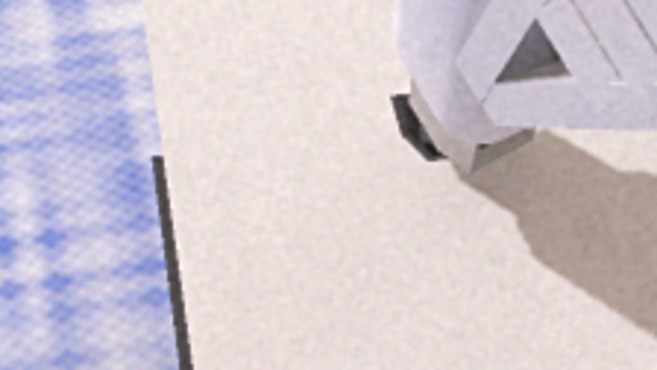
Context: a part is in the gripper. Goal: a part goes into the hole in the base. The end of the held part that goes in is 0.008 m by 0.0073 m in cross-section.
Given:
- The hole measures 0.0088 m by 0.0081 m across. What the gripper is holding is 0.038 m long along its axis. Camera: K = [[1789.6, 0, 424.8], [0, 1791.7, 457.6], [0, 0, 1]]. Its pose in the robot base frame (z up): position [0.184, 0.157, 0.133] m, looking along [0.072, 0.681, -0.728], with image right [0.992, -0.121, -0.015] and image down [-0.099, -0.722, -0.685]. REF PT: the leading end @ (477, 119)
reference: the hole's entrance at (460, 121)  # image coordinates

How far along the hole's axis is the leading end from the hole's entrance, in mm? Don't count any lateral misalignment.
4.0 mm

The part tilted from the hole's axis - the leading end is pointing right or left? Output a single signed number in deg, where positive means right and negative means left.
-3.6

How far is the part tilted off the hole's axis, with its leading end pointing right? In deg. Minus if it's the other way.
-3.6

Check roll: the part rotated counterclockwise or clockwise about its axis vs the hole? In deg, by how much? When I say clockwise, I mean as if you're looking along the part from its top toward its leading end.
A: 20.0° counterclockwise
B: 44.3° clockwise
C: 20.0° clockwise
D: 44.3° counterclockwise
A

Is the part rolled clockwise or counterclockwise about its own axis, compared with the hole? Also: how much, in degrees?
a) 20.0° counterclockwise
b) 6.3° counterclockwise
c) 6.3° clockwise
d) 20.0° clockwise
a

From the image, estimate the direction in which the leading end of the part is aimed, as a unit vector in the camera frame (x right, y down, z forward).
[-0.04, 0.19, 0.98]

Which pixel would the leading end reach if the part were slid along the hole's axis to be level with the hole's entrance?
(477, 160)

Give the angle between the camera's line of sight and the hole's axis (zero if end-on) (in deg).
53.9°

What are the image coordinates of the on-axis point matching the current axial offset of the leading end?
(460, 80)

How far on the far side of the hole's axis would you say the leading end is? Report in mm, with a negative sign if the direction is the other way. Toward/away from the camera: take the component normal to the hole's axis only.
-5.0

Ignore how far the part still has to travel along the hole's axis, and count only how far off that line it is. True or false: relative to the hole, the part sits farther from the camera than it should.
False

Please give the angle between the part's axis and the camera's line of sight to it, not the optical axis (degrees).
22.0°

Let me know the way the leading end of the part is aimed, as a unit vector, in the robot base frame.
[0.01, 0.54, -0.84]

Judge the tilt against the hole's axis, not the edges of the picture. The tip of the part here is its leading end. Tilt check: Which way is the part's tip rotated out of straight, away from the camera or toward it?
The tip is rotated 32.3° away from the camera.

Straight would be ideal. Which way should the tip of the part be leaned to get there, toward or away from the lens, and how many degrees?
Toward the lens, 32.3°

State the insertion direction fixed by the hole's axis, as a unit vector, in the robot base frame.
[0.00, 0.00, -1.00]

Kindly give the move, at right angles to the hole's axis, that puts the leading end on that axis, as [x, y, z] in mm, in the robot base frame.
[-0.6, 5.2, 0.0]

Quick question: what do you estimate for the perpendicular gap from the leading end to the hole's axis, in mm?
5.2 mm
